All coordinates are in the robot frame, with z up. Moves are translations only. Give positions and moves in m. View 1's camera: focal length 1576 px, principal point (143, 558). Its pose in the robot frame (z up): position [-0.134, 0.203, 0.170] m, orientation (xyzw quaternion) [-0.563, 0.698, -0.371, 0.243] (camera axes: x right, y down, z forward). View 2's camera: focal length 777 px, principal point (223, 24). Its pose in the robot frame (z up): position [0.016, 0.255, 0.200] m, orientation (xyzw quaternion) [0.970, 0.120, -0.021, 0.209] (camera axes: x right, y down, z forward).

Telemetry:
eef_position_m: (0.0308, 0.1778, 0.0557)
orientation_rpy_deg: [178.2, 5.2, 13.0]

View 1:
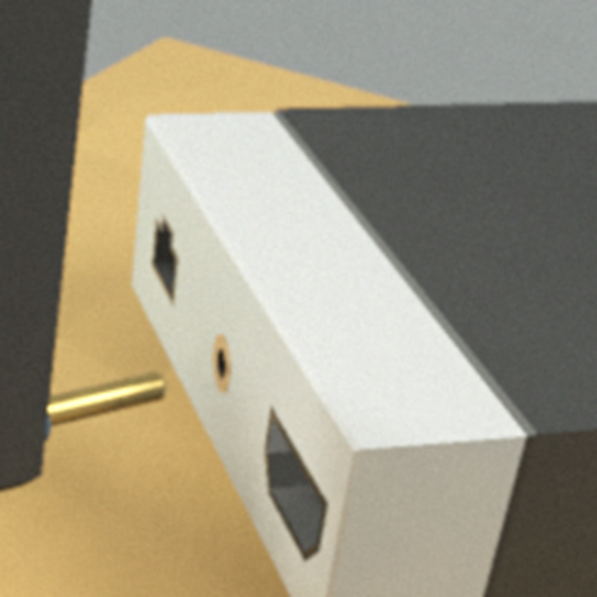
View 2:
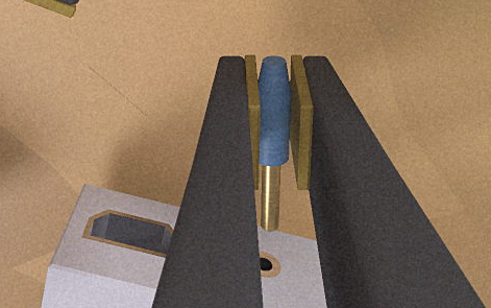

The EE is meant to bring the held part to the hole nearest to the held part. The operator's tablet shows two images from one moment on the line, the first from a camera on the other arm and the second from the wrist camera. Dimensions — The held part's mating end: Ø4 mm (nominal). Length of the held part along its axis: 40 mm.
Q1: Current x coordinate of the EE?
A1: 0.0308
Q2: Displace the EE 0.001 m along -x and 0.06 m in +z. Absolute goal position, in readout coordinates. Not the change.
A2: (0.0298, 0.1778, 0.1157)
